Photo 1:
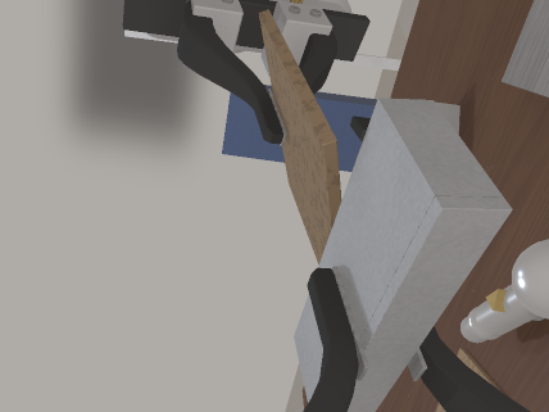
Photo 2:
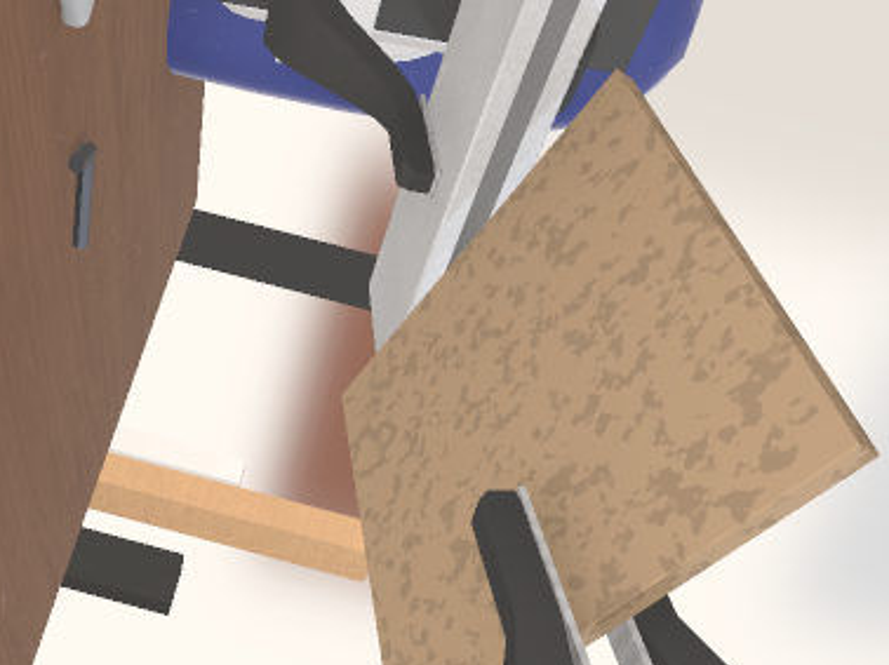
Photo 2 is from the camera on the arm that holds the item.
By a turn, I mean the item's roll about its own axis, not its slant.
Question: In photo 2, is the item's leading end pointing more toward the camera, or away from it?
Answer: Away

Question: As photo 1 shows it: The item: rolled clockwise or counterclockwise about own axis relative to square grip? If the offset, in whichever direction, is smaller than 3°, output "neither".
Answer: Counterclockwise

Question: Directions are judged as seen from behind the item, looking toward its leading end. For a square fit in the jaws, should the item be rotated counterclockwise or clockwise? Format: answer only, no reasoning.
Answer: Counterclockwise

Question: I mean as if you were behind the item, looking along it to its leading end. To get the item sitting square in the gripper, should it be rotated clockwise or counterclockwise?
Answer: Counterclockwise
